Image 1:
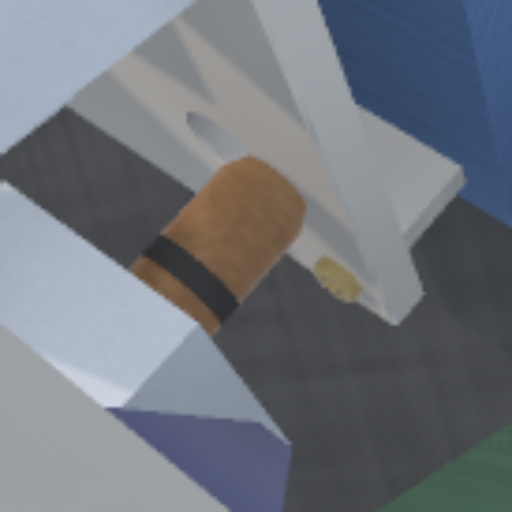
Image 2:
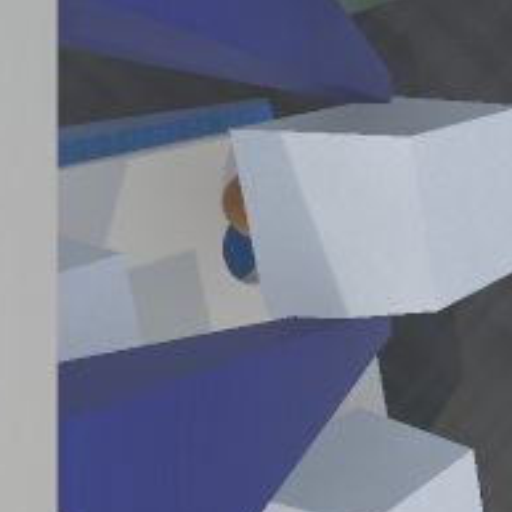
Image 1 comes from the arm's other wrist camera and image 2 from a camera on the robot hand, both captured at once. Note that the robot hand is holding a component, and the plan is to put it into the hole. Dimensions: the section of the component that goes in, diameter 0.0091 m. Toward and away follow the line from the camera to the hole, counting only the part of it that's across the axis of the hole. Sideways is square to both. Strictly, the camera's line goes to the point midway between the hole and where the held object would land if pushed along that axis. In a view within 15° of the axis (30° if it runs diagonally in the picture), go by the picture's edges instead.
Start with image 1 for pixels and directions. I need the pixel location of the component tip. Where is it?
[276, 183]
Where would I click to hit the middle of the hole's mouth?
[229, 153]
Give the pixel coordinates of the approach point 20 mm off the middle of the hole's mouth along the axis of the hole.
[79, 318]
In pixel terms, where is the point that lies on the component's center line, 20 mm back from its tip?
[124, 354]
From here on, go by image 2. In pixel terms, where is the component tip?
[244, 202]
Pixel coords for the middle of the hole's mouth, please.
[254, 246]
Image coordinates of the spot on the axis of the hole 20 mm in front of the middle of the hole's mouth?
[364, 250]
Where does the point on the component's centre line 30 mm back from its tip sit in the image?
[419, 202]
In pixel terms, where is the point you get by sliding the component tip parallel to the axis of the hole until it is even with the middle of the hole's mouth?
[243, 202]
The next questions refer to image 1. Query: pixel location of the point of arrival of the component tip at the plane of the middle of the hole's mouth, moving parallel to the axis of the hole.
[277, 182]
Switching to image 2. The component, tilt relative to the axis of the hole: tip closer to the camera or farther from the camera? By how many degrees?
Closer, 1 degree
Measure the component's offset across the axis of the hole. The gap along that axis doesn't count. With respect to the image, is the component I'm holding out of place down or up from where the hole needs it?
up
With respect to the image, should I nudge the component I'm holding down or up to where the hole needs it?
down
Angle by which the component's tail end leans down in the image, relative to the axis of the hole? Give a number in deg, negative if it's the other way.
0
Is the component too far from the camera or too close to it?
Too close to the camera, by 2 mm.
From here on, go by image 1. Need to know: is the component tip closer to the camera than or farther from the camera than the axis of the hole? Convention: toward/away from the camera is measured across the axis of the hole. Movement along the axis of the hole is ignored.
Closer
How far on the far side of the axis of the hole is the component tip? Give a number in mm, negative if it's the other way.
-4
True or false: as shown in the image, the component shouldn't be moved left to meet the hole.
False
